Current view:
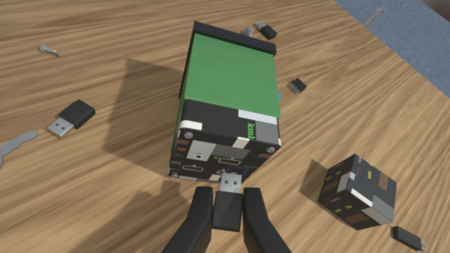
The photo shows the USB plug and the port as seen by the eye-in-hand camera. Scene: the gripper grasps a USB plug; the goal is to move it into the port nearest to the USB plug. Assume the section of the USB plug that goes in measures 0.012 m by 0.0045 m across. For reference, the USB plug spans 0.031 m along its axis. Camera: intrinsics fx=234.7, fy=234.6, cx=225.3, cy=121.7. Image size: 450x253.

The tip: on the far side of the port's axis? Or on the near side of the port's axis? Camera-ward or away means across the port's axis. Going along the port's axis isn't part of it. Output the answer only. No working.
near side
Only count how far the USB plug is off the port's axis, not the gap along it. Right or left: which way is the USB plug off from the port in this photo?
It's off to the right.
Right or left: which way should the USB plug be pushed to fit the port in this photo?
It should be pushed to the left.
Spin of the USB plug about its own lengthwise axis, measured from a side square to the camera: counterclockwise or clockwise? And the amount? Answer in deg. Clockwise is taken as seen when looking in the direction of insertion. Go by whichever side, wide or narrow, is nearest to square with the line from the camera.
1° counterclockwise
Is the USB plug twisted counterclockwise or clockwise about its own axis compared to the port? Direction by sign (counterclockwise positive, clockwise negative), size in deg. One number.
+17
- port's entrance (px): (229, 161)
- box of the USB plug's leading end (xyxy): [222, 172, 241, 177]
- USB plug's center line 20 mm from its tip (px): (228, 208)
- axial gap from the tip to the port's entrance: 11.5 mm
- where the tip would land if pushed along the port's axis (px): (232, 158)
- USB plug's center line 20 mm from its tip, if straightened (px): (231, 208)
